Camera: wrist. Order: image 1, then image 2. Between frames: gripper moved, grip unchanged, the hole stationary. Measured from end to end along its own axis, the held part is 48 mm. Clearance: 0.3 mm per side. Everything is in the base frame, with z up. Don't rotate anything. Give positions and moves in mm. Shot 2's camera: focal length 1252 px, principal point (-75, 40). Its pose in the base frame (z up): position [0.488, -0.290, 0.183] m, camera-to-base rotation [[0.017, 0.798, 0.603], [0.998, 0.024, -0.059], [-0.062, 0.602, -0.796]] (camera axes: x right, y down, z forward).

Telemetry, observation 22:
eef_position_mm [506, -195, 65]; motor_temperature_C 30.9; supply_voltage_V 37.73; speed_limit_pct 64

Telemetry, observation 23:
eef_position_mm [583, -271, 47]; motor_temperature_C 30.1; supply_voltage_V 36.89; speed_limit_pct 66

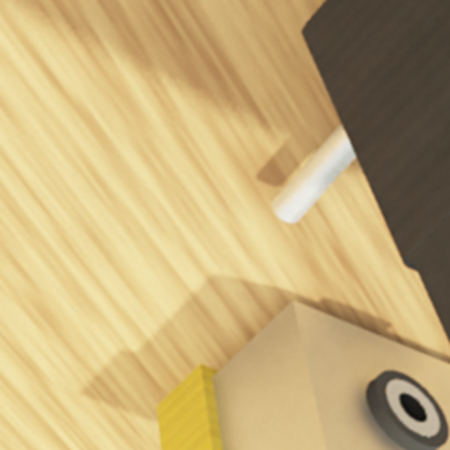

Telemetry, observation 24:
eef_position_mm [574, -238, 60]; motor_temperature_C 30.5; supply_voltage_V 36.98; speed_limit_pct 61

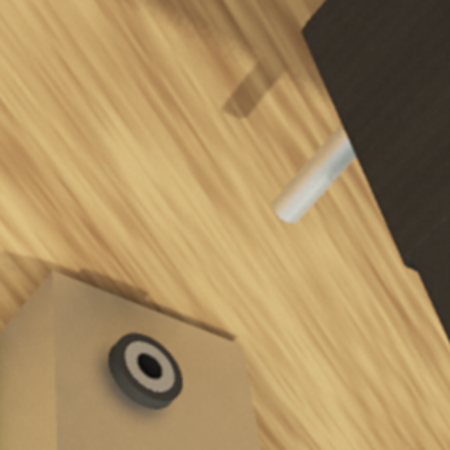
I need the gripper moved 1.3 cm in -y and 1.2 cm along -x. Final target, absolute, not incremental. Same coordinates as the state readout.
[562, -251, 60]
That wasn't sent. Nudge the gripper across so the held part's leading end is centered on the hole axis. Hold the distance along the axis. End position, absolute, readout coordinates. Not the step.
[576, -235, 58]
